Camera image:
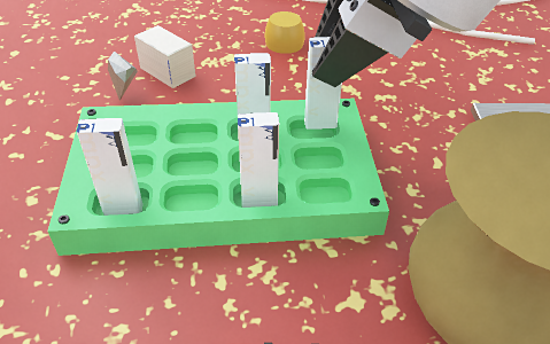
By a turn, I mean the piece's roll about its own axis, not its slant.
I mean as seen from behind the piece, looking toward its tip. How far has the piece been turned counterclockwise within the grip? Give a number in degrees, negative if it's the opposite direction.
-1
